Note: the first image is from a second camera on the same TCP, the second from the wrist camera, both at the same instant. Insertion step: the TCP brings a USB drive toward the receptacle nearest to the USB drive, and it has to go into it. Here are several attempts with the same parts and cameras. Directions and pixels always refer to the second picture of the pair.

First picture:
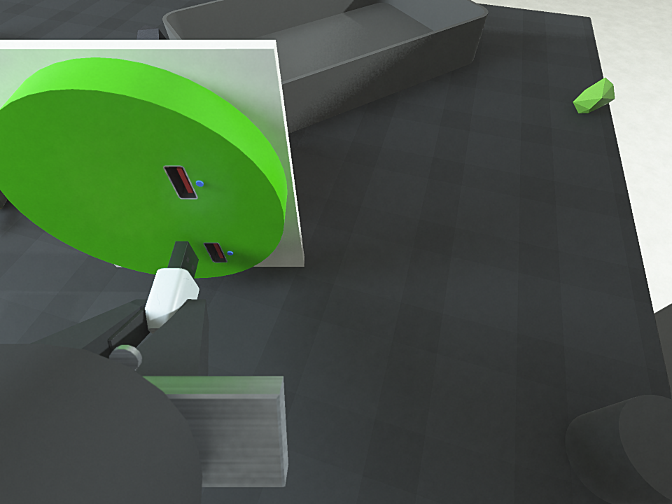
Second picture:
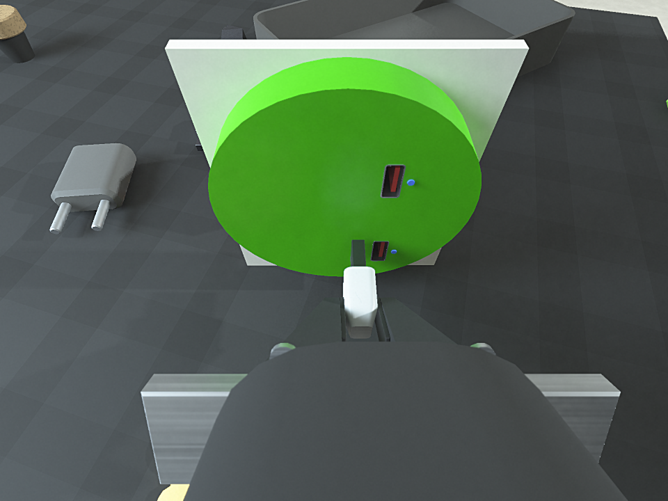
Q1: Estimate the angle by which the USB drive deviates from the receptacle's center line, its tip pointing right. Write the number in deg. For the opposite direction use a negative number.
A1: 0
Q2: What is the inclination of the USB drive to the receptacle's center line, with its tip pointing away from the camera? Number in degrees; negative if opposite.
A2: 0
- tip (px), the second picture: [357, 248]

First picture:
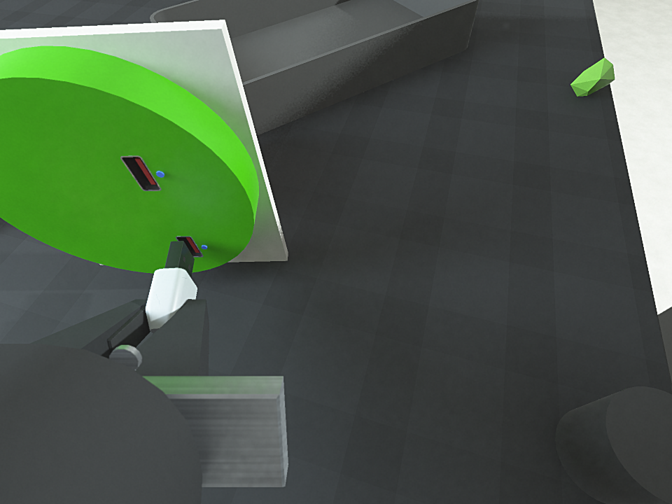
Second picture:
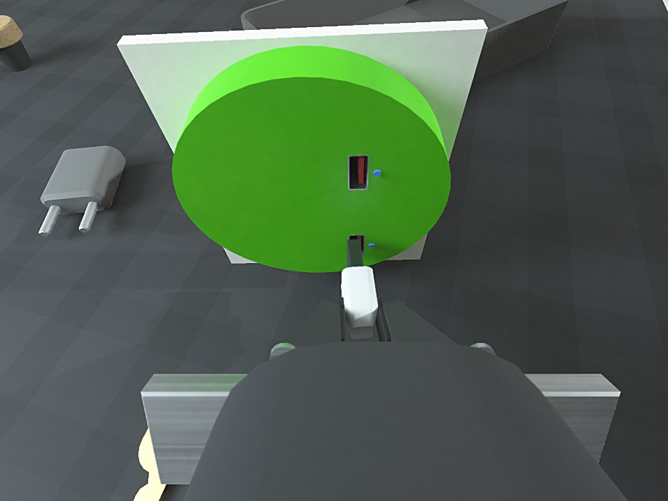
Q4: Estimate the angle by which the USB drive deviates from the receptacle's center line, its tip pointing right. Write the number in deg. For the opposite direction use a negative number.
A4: -4
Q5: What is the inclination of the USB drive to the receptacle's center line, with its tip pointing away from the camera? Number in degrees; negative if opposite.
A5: 0
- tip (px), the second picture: [352, 248]

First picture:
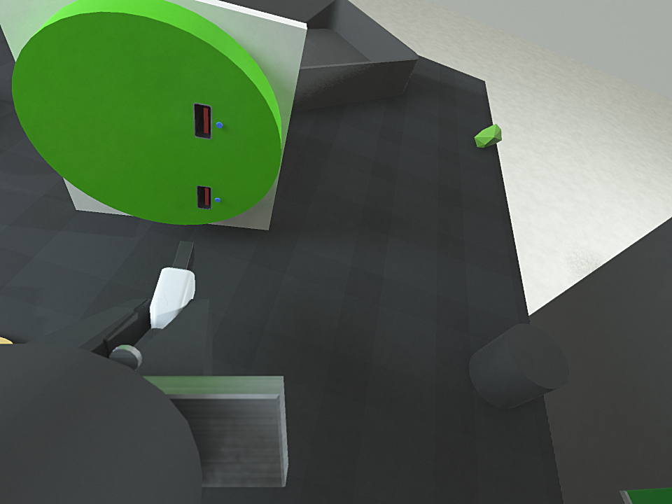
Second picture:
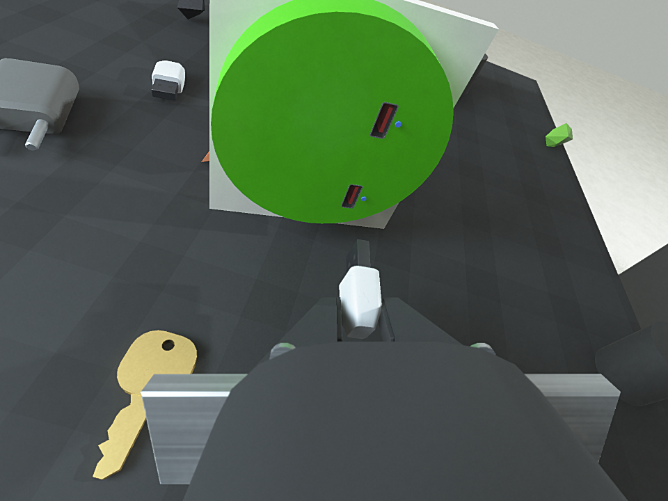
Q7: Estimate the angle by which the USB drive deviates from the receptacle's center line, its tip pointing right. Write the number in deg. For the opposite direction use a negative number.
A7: 6
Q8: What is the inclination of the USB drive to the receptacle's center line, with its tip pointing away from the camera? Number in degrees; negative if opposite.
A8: -2
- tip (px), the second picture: [357, 248]

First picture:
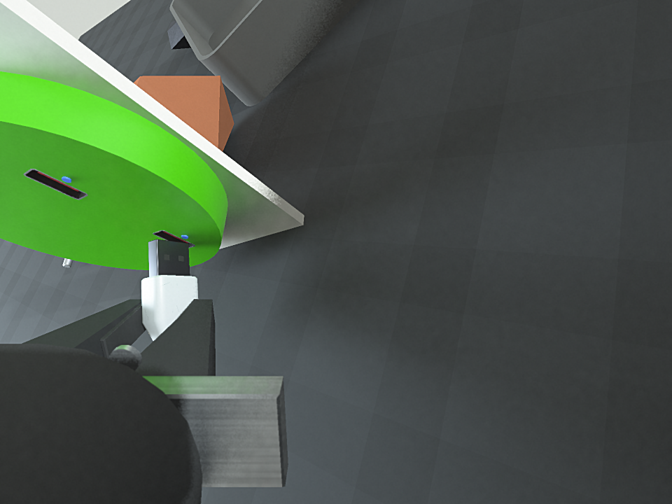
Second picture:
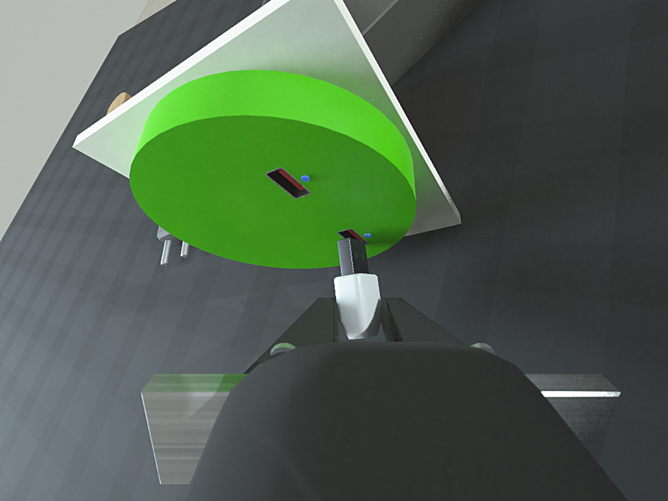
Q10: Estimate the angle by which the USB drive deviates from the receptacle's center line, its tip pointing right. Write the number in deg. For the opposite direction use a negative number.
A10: -8
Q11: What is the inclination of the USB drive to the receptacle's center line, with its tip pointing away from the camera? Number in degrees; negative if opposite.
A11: -15
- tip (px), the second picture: [351, 240]

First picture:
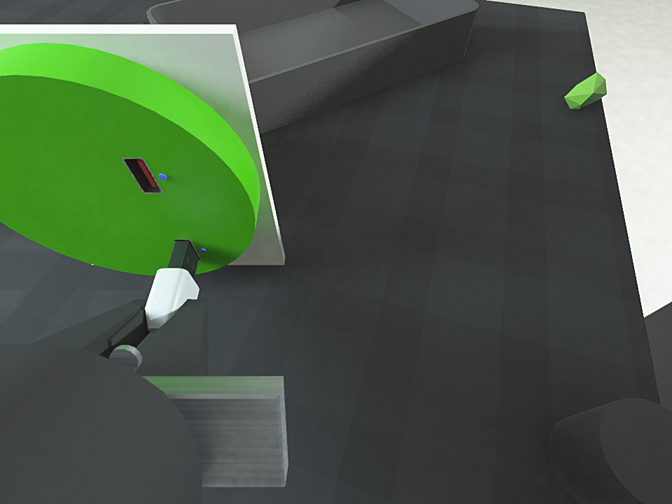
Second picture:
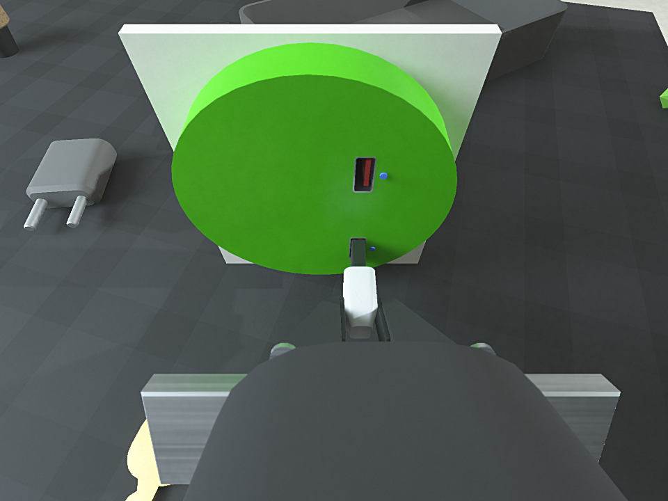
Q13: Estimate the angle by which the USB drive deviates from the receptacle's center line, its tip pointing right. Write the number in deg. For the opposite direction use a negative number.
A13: 0
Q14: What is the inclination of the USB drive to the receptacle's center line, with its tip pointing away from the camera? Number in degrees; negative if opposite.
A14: 0
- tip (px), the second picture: [357, 248]

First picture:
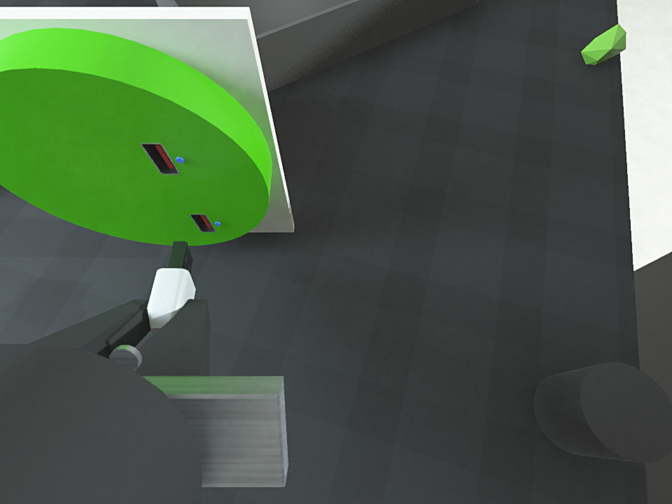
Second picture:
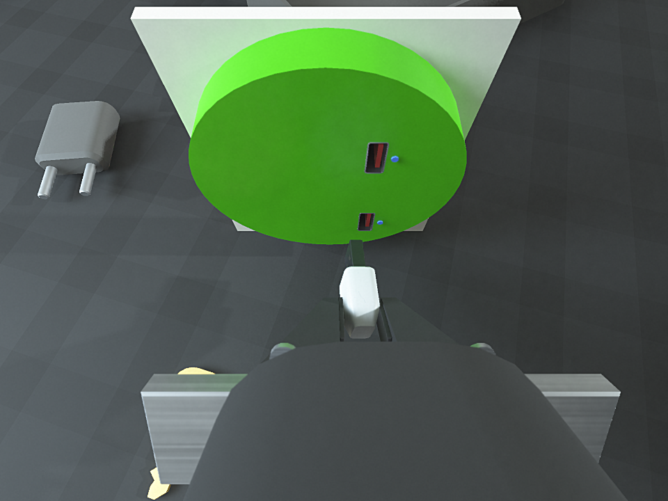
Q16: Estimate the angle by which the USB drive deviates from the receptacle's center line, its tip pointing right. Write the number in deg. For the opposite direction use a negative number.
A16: -4
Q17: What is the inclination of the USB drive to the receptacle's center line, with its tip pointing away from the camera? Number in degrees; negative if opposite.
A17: 8
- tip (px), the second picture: [353, 249]
